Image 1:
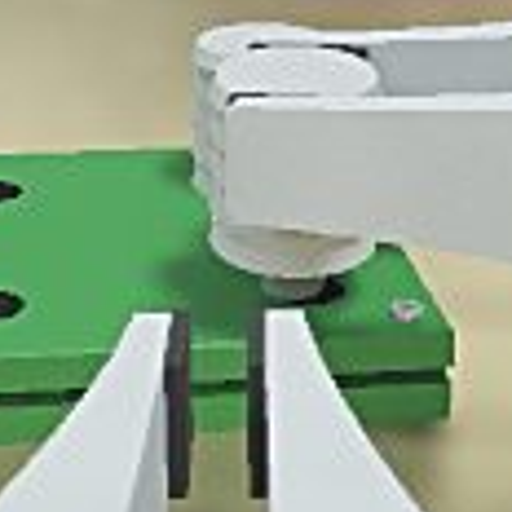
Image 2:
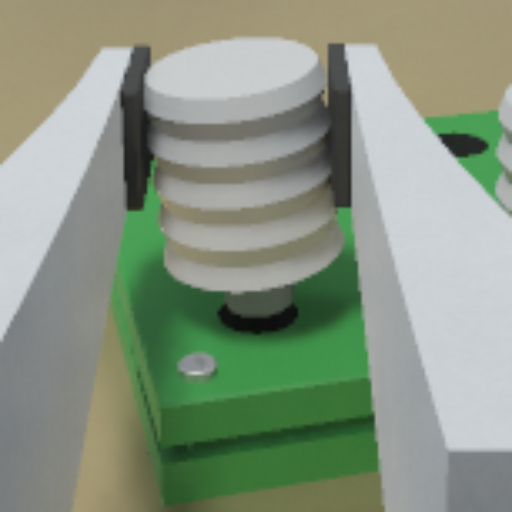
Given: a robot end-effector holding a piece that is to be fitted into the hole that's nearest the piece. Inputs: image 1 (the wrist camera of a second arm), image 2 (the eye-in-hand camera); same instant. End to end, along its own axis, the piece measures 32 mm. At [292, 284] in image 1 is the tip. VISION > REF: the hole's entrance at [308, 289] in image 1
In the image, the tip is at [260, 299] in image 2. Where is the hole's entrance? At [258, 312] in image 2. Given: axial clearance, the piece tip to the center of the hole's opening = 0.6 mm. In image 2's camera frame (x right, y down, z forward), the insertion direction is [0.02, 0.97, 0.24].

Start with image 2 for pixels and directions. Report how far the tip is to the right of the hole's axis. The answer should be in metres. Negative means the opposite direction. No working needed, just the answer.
0.0003
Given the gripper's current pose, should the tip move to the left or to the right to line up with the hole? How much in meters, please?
0.0003 m left
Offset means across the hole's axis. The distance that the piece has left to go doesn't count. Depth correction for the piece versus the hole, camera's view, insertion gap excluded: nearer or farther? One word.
nearer
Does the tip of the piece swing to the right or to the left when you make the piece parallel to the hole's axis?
Left
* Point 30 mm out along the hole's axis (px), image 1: [313, 86]
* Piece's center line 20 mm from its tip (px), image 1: [294, 156]
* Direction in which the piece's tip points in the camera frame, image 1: [0.00, 0.90, 0.43]
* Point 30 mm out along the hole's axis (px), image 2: [253, 90]
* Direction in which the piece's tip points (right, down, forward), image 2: [0.12, 0.96, 0.24]
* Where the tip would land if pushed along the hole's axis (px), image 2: [260, 303]
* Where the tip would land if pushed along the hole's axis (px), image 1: [292, 288]
